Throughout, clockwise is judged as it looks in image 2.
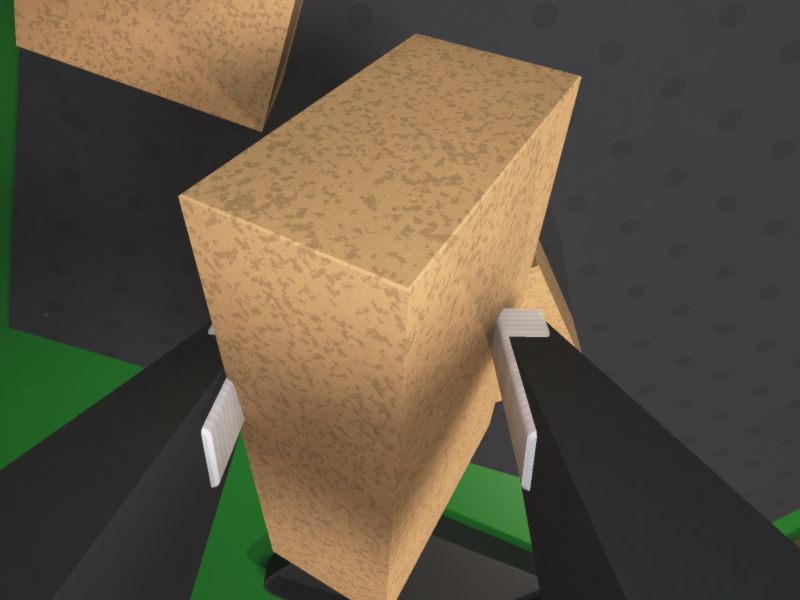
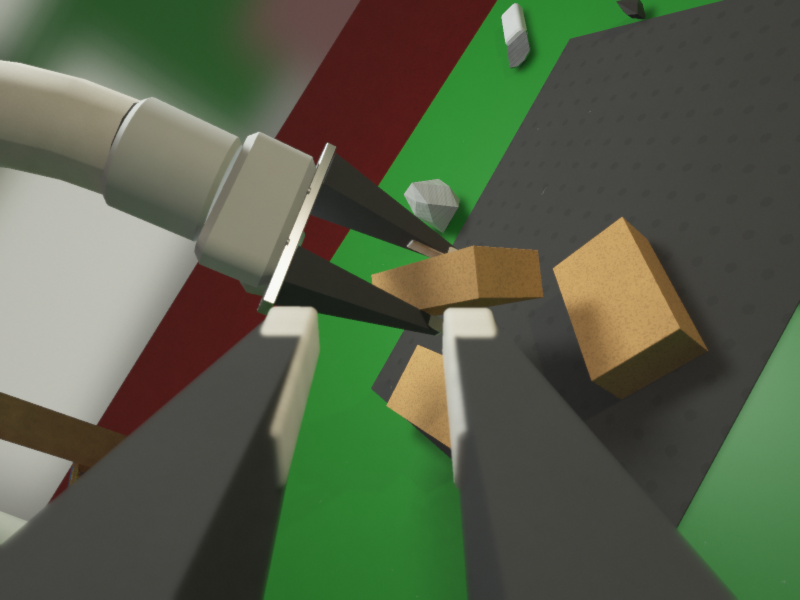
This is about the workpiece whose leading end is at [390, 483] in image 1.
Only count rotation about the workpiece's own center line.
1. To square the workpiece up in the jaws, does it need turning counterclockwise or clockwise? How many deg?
clockwise, 28°
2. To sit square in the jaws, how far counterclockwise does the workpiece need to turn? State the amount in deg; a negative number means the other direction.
-28
